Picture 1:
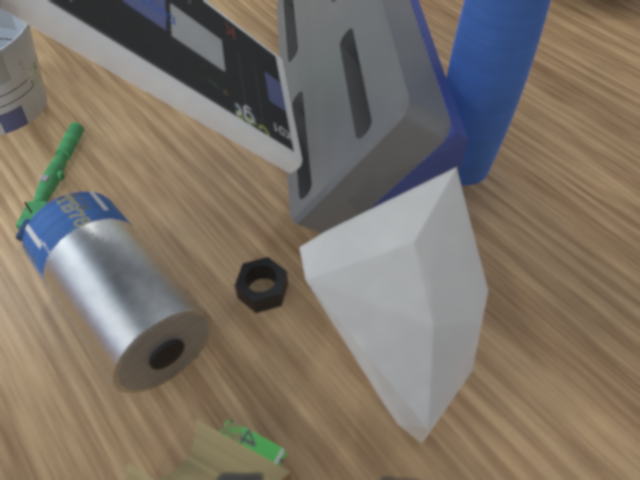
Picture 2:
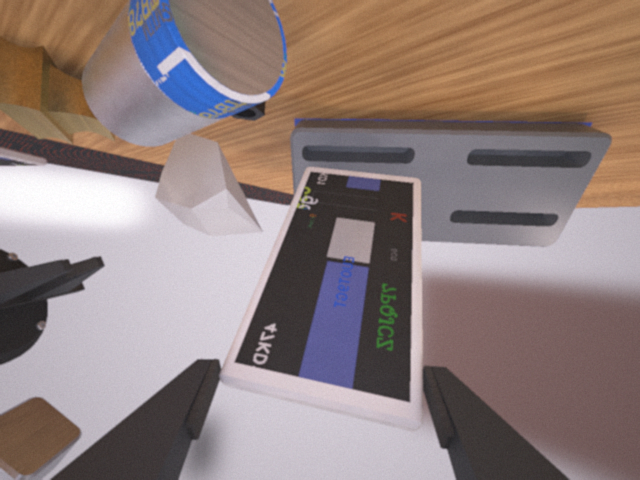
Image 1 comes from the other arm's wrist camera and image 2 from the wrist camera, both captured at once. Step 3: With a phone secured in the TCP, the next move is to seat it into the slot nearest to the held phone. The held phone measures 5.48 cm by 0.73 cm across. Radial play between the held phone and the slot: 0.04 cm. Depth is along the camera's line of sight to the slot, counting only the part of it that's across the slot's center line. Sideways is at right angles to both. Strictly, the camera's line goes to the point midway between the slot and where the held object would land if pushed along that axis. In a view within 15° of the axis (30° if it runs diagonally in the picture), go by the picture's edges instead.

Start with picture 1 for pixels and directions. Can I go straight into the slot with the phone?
Not yet. Swing the phone's back end 6.6° toward the bottom of the picture and 14.2° away from the viewer, pivoting on its tip. Move the phone 7.1 mm toward the bottom of the picture and 2.4 mm away from the viewer. Then slide it straight in.

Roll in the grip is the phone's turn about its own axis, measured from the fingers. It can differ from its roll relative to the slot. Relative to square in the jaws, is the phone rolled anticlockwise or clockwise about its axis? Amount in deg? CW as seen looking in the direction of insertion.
anticlockwise, 1.9°

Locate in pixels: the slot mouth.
(300, 141)

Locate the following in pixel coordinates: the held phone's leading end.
(286, 113)

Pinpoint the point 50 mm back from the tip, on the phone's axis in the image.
(173, 37)

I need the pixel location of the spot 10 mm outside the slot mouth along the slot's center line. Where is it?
(278, 131)

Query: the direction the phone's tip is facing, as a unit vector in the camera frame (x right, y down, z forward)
[0.64, 0.30, 0.71]

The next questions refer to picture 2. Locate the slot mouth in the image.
(357, 154)

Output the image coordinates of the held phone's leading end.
(361, 176)

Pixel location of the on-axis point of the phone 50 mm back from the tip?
(344, 257)

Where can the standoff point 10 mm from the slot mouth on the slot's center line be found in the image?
(357, 161)

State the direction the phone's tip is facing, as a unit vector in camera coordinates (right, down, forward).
[0.21, -0.74, 0.64]

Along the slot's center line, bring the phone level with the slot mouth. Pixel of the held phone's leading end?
(360, 168)

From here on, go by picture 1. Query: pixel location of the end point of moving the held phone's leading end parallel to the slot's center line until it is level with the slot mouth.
(311, 125)

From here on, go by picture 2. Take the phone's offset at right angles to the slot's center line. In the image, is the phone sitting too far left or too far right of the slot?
Right

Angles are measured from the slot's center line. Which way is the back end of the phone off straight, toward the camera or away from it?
Away from the camera, by 12.6°.

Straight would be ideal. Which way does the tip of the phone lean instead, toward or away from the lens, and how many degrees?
Toward the lens, 12.6°
